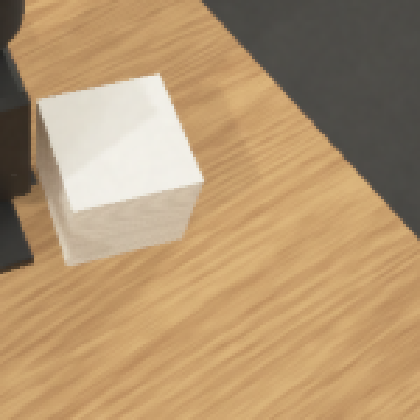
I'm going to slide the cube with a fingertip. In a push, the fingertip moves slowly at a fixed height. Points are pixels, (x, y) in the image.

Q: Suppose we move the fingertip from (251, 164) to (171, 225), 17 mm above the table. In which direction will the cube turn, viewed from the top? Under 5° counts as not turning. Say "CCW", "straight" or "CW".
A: CW
